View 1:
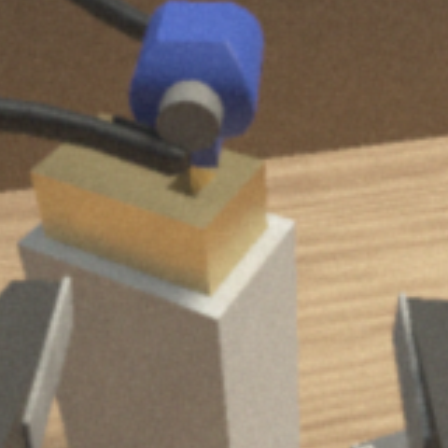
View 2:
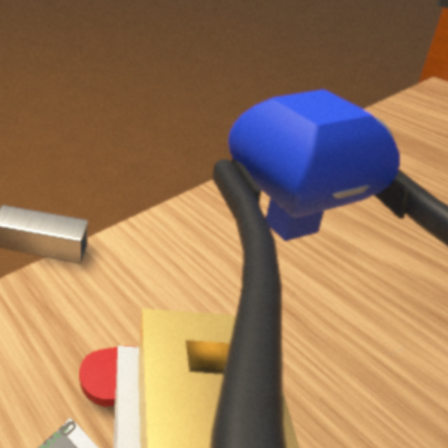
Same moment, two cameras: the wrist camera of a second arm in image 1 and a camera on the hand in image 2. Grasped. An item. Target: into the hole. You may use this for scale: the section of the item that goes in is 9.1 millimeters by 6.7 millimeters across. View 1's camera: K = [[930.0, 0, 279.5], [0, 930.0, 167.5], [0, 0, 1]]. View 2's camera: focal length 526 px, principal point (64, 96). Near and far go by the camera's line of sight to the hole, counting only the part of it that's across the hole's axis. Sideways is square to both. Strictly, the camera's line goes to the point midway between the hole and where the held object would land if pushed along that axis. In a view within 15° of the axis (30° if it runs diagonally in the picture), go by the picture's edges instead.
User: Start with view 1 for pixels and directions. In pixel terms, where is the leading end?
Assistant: (203, 153)
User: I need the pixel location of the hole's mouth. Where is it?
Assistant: (191, 181)
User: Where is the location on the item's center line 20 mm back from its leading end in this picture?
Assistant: (199, 69)
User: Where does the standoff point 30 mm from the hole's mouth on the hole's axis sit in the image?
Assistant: (180, 70)
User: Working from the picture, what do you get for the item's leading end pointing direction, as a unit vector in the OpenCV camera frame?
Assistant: [-0.01, 0.78, 0.63]
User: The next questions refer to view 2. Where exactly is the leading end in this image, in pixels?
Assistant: (290, 228)
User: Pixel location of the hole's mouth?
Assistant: (211, 357)
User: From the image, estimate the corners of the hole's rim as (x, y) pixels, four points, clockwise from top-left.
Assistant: (185, 339), (232, 343), (239, 375), (189, 372)
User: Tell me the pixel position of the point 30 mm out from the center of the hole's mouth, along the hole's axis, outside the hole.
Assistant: (229, 255)
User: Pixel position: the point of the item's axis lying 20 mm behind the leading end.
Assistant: (309, 150)
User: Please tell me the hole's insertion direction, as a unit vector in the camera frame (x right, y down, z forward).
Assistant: [0.01, 0.89, 0.46]
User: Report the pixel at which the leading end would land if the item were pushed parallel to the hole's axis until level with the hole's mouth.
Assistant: (272, 303)
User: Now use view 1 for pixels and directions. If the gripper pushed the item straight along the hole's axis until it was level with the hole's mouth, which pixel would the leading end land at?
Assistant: (212, 243)
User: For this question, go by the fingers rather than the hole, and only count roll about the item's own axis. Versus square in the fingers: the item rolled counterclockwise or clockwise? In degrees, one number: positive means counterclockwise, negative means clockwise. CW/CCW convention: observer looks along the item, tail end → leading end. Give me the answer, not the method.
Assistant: 19.8
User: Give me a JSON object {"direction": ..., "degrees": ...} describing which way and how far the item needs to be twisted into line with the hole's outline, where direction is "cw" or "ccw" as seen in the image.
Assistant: {"direction": "cw", "degrees": 25.4}
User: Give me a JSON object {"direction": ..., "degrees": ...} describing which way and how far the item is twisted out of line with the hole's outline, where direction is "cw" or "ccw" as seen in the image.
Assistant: {"direction": "ccw", "degrees": 25.4}
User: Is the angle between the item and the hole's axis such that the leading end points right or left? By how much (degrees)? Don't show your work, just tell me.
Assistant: 1.5 deg left
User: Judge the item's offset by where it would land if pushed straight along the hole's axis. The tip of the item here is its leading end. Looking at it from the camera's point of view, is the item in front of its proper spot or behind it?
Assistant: front
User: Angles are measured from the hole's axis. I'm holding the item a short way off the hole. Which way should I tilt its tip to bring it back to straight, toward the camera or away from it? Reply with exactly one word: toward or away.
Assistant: toward
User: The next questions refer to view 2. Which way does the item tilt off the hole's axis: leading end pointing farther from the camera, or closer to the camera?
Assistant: Closer
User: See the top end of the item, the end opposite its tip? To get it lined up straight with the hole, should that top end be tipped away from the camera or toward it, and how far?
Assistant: Toward the camera, 3.0 degrees.
